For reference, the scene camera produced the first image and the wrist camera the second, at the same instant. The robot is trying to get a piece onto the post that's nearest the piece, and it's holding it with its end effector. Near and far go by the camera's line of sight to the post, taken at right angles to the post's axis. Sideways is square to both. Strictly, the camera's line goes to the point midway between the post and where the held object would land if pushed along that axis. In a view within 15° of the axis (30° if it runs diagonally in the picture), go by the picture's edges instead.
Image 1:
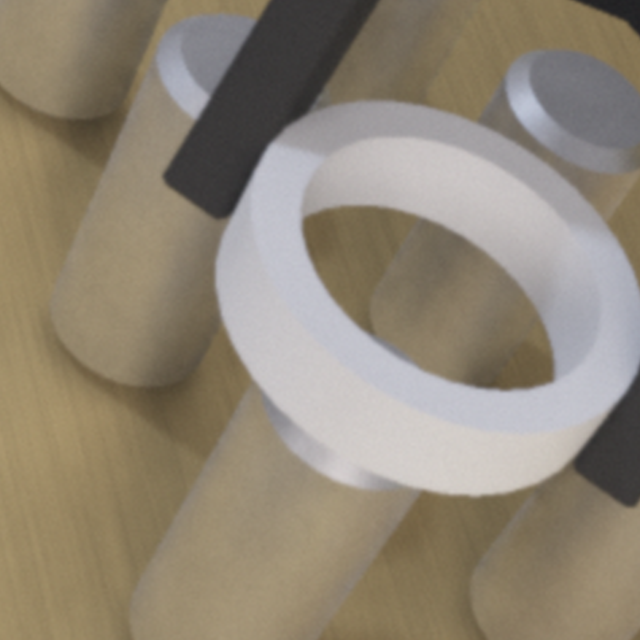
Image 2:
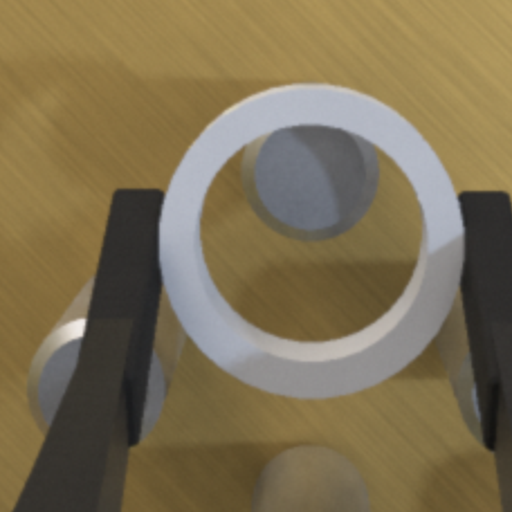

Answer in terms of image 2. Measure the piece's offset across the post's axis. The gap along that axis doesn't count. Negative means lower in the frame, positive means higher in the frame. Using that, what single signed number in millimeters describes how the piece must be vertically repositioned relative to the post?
+7 mm
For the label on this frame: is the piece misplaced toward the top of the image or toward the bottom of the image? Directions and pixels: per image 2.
Bottom
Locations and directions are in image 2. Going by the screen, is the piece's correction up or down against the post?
The correction is up on the screen.
